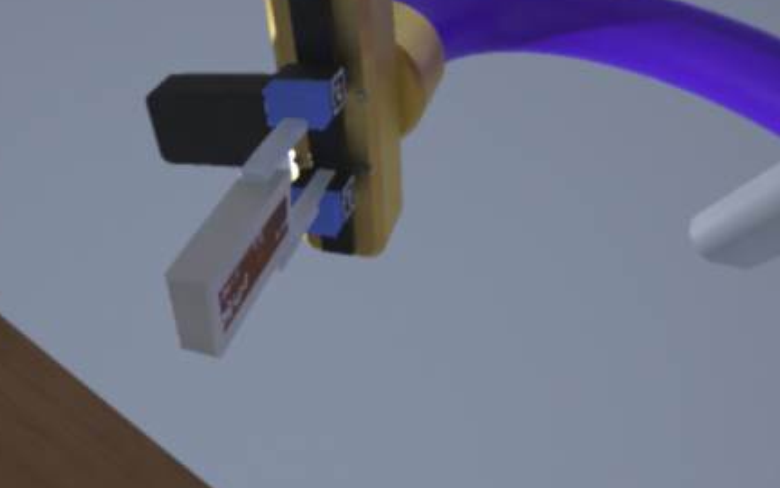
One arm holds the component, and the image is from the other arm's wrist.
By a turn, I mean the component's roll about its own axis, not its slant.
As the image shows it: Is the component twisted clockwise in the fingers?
yes
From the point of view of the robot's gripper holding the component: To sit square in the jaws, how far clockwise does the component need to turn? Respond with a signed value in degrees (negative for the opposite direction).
6.0
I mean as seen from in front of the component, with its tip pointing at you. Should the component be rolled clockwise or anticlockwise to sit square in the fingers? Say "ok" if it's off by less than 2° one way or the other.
anticlockwise
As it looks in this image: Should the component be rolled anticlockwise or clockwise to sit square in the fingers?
anticlockwise
